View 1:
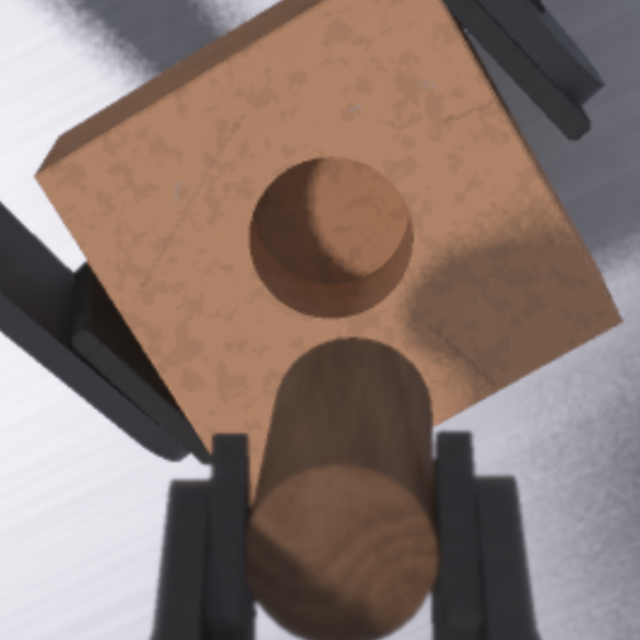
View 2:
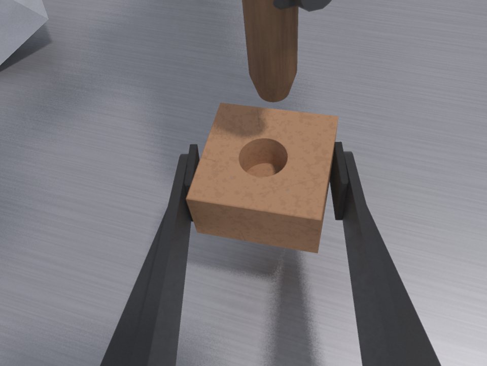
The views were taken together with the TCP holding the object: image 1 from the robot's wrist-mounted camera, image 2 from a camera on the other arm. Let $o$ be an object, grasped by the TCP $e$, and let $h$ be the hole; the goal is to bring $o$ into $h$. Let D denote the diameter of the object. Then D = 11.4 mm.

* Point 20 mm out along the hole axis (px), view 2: (258, 105)
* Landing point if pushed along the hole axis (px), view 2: (275, 138)
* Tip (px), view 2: (273, 90)
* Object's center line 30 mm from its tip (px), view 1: (343, 515)
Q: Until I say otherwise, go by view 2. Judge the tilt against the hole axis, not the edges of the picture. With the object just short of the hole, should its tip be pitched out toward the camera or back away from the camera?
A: Out toward the camera
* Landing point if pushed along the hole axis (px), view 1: (353, 325)
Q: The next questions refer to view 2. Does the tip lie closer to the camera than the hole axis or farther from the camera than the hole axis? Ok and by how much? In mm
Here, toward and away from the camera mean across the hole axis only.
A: Farther, 6 mm
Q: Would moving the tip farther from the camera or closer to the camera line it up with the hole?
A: Closer
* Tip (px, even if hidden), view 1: (355, 389)
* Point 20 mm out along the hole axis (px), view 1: (330, 301)
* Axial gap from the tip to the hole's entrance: 18 mm
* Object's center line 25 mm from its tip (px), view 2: (270, 4)
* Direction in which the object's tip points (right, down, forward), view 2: [0.08, 0.53, 0.84]
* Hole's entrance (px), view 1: (331, 238)
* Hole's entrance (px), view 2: (263, 157)
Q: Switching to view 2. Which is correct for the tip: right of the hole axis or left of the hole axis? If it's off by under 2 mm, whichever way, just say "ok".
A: Right
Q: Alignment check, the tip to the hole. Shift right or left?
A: Left
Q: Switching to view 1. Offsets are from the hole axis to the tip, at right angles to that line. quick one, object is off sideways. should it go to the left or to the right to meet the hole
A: to the left
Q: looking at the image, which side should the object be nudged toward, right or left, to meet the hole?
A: left
